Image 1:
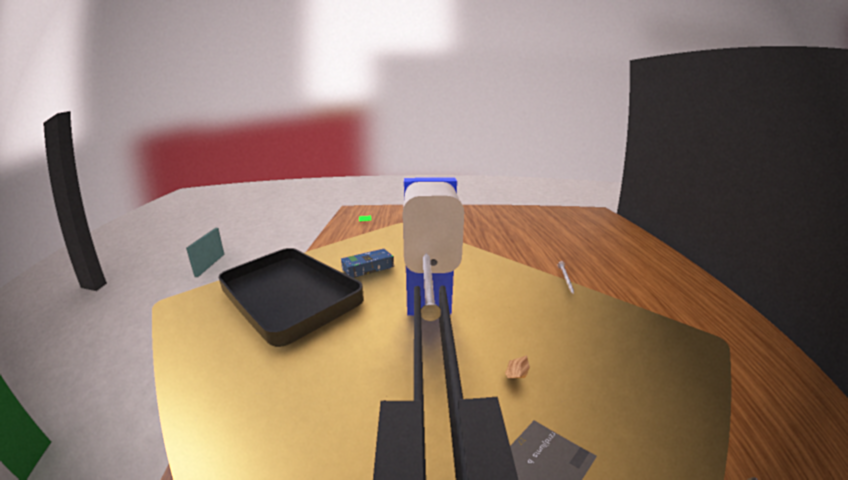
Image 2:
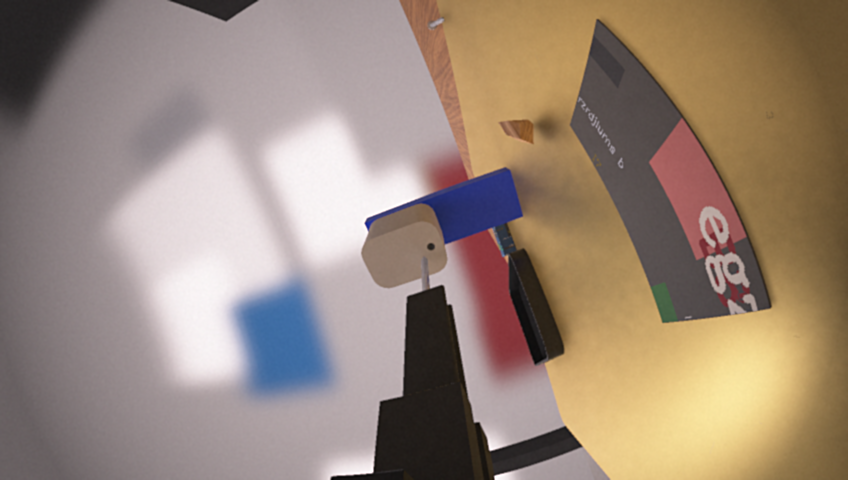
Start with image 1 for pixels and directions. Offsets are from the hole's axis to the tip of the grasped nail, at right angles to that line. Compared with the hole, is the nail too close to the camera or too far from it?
Too close
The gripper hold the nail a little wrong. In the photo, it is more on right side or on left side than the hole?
Left side
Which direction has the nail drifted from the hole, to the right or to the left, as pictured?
It has drifted to the left.
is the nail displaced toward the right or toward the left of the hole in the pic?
toward the left
